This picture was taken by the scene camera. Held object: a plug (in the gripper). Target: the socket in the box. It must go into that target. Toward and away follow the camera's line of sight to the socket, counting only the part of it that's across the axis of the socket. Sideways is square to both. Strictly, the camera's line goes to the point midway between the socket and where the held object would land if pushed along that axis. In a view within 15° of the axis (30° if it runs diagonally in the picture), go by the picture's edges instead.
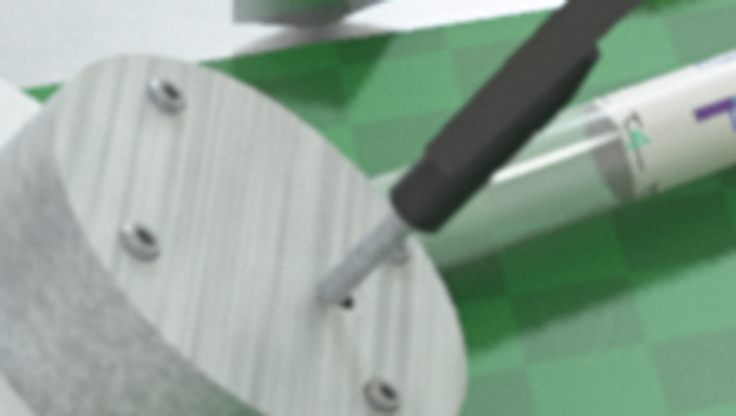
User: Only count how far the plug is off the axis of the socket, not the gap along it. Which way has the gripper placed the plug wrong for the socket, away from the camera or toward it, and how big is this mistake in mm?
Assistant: Toward the camera, 2.9 mm.

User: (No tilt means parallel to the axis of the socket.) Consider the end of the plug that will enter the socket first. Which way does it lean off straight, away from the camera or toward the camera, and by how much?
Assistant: Away from the camera, 3°

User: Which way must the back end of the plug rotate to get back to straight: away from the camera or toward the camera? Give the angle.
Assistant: Away from the camera, 3°

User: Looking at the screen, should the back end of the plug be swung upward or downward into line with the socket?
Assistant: downward

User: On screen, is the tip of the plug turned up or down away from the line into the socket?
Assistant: down

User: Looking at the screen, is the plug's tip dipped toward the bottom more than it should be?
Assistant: Yes
